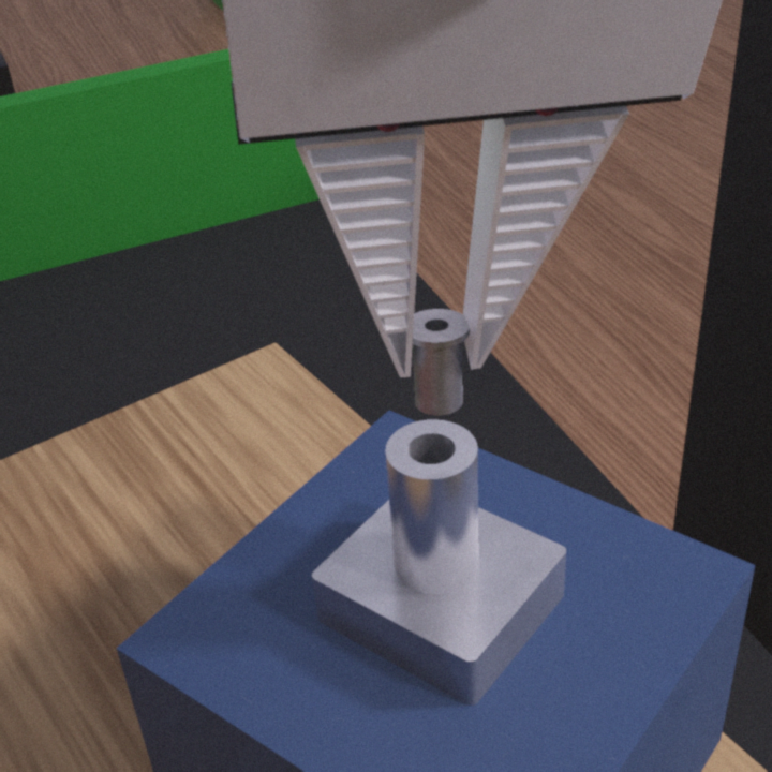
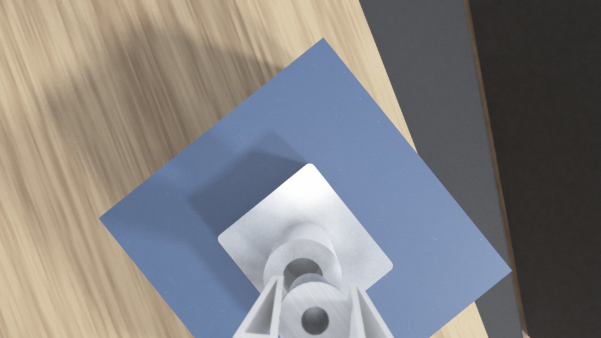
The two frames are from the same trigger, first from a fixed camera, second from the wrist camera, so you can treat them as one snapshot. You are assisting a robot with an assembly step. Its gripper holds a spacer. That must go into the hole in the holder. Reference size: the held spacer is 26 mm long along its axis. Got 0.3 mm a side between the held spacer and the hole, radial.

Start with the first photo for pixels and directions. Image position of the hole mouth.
(431, 448)
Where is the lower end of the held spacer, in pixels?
(438, 401)
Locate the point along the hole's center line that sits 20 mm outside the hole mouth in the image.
(429, 396)
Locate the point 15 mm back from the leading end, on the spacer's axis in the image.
(437, 358)
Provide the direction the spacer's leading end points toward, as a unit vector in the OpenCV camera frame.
[0.05, 0.84, 0.54]
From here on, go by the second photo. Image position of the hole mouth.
(302, 278)
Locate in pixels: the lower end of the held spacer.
(310, 296)
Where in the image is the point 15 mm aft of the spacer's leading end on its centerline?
(313, 308)
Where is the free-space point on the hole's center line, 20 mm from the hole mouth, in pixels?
(302, 295)
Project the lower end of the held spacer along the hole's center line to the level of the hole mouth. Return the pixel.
(310, 280)
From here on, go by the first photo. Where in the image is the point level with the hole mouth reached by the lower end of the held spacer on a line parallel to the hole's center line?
(440, 448)
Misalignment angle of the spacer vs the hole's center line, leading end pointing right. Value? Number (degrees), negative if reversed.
0
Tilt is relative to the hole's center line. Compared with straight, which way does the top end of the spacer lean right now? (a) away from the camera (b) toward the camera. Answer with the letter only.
a
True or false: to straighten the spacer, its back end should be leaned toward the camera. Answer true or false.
true
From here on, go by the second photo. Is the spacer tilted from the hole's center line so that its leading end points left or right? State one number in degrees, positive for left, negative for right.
1
